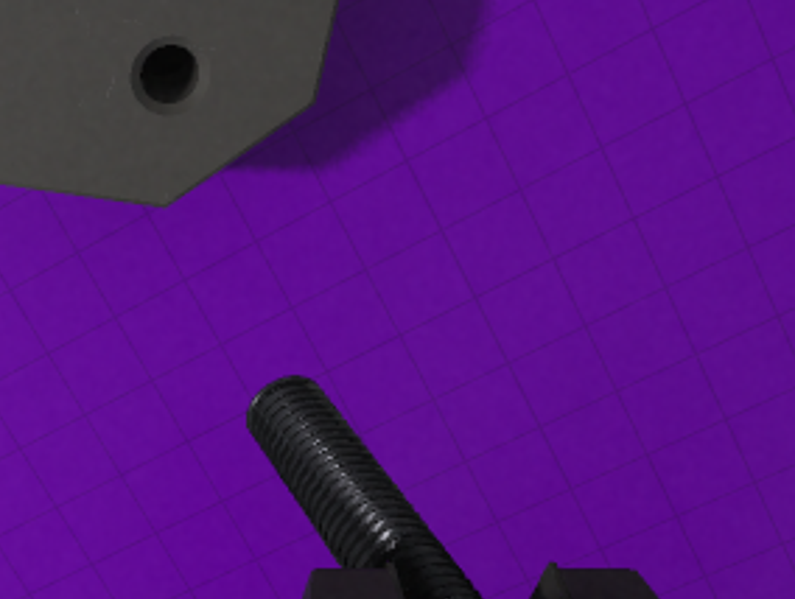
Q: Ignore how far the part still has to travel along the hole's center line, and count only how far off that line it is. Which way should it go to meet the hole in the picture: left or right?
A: Left
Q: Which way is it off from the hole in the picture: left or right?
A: Right
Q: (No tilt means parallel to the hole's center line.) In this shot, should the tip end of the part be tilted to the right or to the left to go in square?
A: It should be tilted to the right.
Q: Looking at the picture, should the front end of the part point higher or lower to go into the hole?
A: lower
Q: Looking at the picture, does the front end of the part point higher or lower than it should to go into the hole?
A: higher
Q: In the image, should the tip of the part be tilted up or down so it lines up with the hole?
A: down
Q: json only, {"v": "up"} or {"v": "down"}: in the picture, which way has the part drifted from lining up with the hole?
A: {"v": "down"}
